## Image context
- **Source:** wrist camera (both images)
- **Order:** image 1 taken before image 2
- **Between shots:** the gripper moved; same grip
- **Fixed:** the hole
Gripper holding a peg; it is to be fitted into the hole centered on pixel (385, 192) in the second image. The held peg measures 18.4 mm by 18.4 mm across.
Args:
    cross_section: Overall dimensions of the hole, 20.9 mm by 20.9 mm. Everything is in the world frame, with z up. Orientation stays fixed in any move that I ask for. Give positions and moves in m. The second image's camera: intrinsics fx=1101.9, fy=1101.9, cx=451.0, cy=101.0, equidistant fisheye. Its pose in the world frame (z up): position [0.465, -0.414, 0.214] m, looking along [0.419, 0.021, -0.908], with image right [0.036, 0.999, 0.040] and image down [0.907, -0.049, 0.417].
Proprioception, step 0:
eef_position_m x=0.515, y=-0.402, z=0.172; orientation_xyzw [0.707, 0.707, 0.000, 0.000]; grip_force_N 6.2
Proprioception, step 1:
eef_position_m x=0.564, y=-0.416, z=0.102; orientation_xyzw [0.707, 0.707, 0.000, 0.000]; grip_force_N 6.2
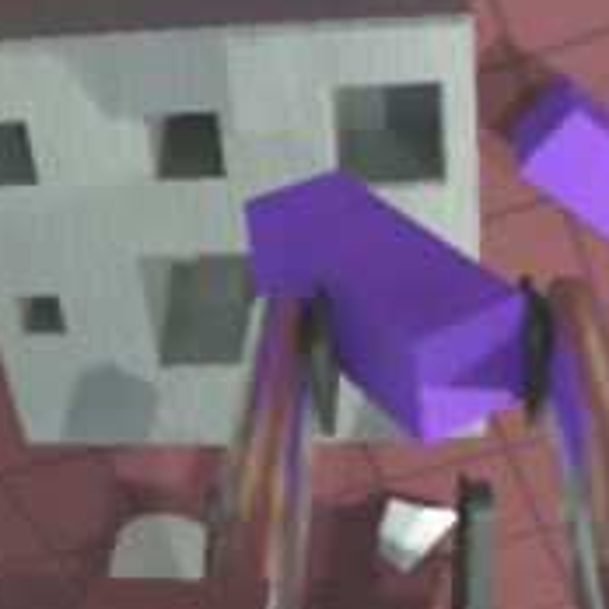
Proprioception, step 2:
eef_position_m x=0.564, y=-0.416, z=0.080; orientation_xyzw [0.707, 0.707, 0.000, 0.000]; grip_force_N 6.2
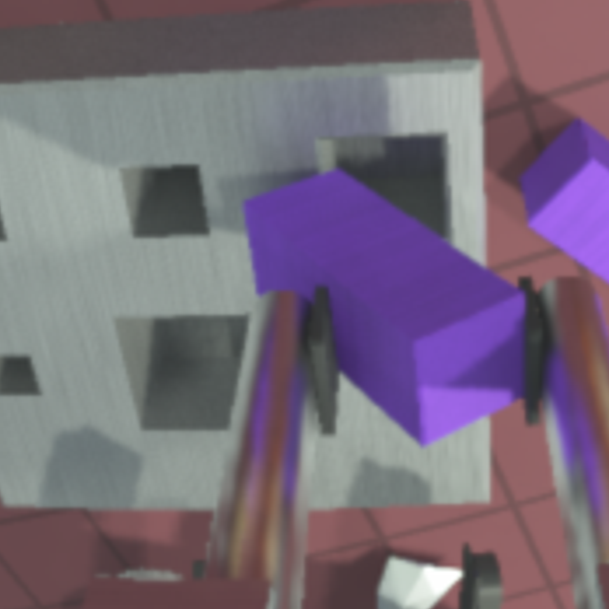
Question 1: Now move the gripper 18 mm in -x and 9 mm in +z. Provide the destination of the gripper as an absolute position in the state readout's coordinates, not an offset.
x=0.546, y=-0.416, z=0.089

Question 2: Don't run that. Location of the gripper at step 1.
x=0.564, y=-0.416, z=0.102

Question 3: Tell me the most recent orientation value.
[0.707, 0.707, 0.000, 0.000]
